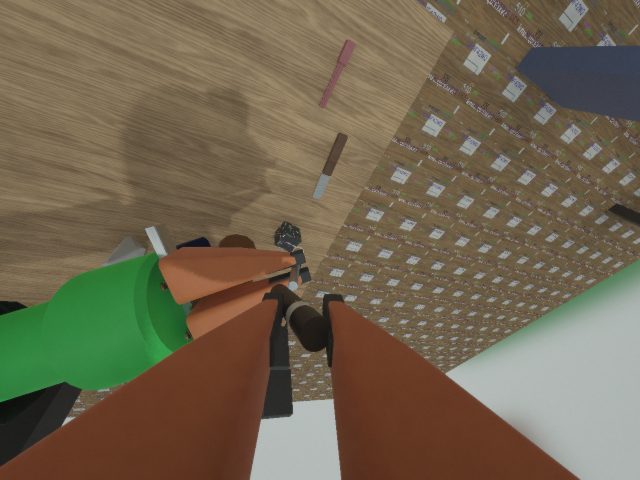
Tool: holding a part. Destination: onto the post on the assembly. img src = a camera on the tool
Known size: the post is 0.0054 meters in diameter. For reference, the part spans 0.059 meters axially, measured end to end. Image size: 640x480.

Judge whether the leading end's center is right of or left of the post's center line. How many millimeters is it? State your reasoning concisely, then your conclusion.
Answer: Leading end at [279, 293], post at [292, 286]
Gap along the axis ≈ 2.3 mm
Pushed straight on, it lands at [279, 291]
Its miss has a component of 11.7 px left
Scale that way ≈ 1.84 px/mm
Offset = 11.7 / 1.84 = 6.4 mm
Final answer: left, 6.4 mm
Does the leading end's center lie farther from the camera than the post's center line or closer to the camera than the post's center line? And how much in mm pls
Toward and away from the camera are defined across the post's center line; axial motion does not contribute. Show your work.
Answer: Leading end at [279, 293], post at [292, 286]
Gap along the axis ≈ 2.3 mm
Pushed straight on, it lands at [279, 291]
Its miss has a component of 7.5 px farther from the camera
Scale that way ≈ 1.68 px/mm
Offset = 7.5 / 1.68 = 4.5 mm
Final answer: farther, 4.5 mm
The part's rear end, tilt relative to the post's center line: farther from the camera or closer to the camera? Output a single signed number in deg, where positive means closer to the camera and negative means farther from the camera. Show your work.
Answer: Leading end at [279, 293]
50 mm back along its center line: [307, 324]
If it were straight, that would be at [259, 366]
The difference has a component of 41.0 px closer to the camera
At about 2.68 px/mm, that's 41.0 / 2.68 = 15.3 mm
Its rear end leans asin(15.3 / 50) = 18° that way, so its leading end points farther from the camera
Final answer: 18
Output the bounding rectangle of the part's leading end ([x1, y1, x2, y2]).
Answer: [269, 283, 288, 302]
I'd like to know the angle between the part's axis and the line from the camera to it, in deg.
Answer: 16 degrees
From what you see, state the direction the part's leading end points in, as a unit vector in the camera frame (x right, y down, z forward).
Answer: [-0.36, 0.02, 0.93]
